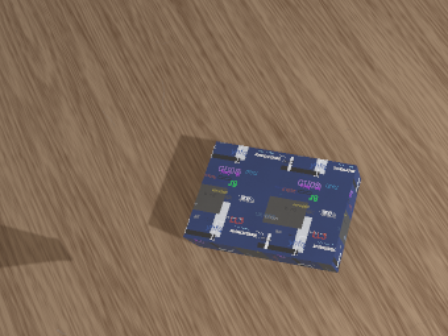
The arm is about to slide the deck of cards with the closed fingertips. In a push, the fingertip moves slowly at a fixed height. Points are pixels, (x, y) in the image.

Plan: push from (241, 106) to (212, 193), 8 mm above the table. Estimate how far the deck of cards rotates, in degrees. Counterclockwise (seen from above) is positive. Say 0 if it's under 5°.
38

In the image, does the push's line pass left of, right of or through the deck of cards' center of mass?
Left of it

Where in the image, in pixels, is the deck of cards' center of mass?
(276, 206)

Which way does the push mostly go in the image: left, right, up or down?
down
